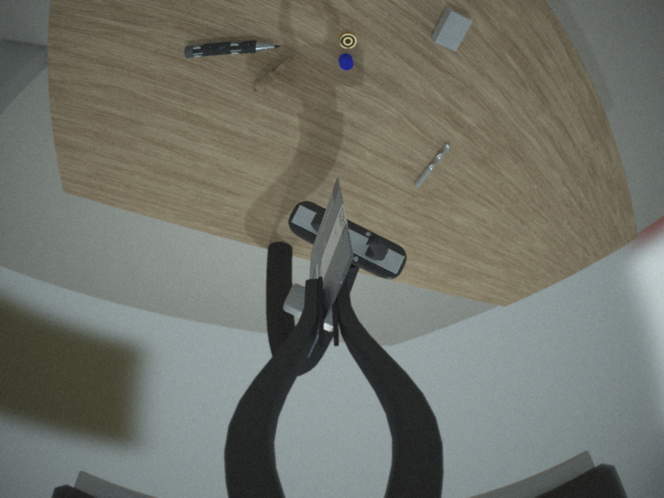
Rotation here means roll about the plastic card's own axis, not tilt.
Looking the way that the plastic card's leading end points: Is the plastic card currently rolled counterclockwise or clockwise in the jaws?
Clockwise
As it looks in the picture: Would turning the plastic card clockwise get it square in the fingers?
No
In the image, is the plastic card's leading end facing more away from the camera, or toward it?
Away
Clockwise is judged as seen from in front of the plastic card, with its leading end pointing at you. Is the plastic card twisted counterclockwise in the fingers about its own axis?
Yes
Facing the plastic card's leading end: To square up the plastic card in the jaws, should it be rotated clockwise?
Yes
